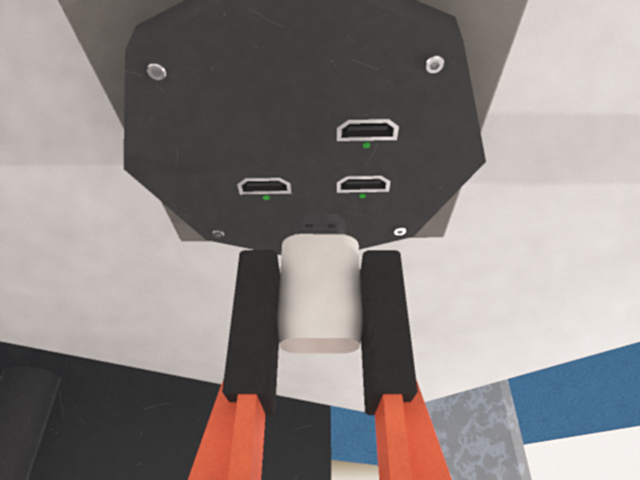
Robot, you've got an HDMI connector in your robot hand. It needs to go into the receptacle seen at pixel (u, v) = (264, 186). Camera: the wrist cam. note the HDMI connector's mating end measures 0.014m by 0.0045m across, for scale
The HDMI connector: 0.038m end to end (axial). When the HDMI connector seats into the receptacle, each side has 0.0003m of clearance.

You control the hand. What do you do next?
Tilt the HDMI connector's tail end 3 degrees away from the viewer, pivoting on its tip. Move the HDMI connector 17.4 mm to the left and 8.2 mm away from the viewer. Then push it straight in.
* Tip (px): (320, 219)
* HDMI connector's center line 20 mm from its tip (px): (320, 278)
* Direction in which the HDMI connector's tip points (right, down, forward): [0.00, -0.79, 0.61]
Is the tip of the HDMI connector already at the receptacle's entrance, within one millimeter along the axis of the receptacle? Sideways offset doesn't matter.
No
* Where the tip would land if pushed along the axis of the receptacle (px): (320, 171)
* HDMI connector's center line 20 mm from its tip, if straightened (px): (320, 280)
